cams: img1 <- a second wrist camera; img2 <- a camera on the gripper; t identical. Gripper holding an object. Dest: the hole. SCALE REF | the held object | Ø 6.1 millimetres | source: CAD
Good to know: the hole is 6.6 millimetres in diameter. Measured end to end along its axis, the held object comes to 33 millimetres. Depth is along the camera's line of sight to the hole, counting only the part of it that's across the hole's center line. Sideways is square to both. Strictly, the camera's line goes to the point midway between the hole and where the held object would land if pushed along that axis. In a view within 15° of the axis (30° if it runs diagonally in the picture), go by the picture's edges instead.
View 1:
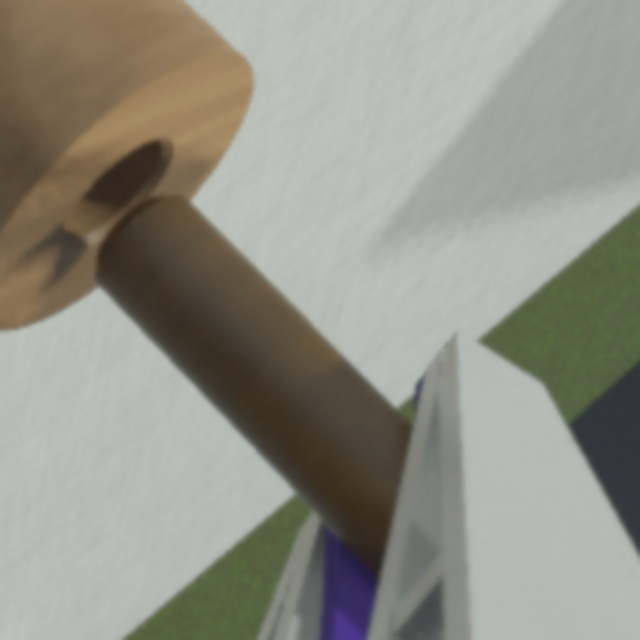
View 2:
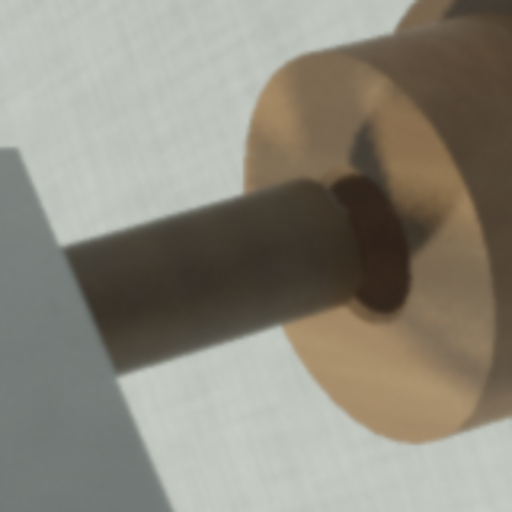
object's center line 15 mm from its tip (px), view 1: (343, 447)
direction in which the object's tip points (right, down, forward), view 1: [-0.67, -0.61, 0.43]
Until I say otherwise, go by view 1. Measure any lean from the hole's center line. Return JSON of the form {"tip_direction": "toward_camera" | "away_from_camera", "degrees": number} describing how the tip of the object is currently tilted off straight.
{"tip_direction": "away_from_camera", "degrees": 1.6}
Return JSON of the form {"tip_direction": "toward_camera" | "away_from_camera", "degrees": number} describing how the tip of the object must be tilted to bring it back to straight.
{"tip_direction": "toward_camera", "degrees": 1.6}
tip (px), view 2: (333, 237)
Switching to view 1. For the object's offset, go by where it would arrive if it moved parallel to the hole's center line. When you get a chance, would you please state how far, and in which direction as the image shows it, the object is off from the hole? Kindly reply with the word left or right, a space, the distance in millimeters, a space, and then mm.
left 0.8 mm
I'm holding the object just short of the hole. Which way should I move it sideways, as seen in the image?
Right.
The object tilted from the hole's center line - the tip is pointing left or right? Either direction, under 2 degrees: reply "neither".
neither
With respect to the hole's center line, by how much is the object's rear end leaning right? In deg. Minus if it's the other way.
0.0
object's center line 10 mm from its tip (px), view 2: (155, 291)
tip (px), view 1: (130, 229)
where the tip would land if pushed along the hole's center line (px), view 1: (108, 206)
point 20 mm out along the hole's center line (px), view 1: (407, 487)
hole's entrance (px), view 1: (118, 194)
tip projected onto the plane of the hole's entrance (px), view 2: (361, 230)
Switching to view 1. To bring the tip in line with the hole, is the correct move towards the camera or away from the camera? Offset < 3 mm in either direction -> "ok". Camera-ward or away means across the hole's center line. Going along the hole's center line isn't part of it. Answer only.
ok
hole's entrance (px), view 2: (360, 245)
